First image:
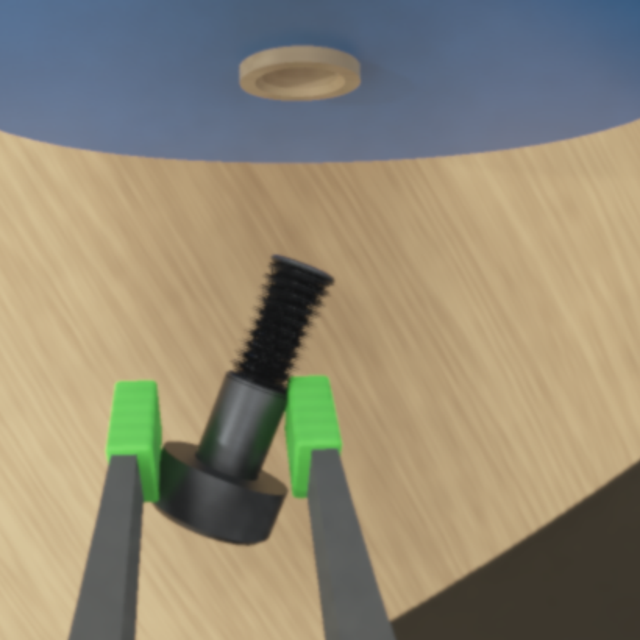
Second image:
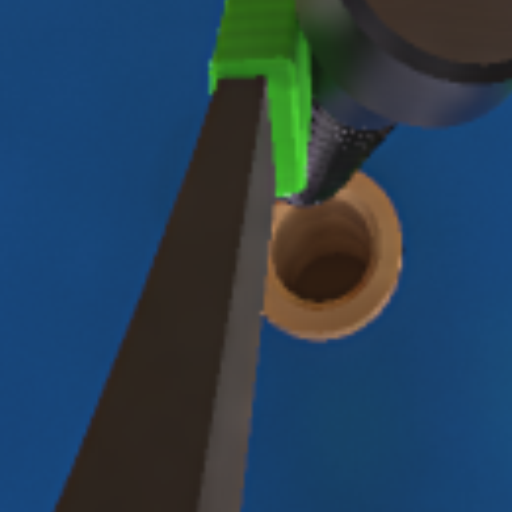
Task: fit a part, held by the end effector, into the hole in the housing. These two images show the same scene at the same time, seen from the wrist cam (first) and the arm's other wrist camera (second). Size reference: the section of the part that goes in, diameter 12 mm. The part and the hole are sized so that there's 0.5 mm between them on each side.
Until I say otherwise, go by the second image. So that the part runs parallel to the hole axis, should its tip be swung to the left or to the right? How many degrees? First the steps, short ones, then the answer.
Tip at (299,153)
30 mm back along its center line: (392,32)
If it were straight, that would be at (267,33)
The difference has a component of 120.8 px to the right
At about 10.92 px/mm, that's 120.8 / 10.92 = 11.1 mm
Its rear end leans asin(11.1 / 30) = 22° that way, so its tip points to the left
=> right, 22 degrees
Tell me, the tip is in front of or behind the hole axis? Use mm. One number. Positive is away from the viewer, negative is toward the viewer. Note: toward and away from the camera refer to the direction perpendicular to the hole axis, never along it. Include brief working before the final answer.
The second image: tip at (299,153), hole at (321,245)
The first image: tip at (303,266), hole at (300,82)
Let g be the gap along the axis, d the offset away from the second image's camera, and s the offset to the right in the second image
s ≈ 0.3 mm
In the second image it looks 9.4 mm out along the axis: 0.3 g + 0.95 d = 9.4
In the first image it looks 30.6 mm out along the axis: 0.94 g + 0.33 d + 0.05 s = 30.6
Solving: g = 32.7 mm, d = -0.4 mm
=> -0.4
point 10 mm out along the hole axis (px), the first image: (302,136)
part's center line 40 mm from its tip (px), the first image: (218,486)
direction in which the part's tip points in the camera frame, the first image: [0.36, -0.92, -0.16]
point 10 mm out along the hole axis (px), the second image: (314,219)
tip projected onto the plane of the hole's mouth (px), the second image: (323,246)
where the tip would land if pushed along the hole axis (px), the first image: (298,82)
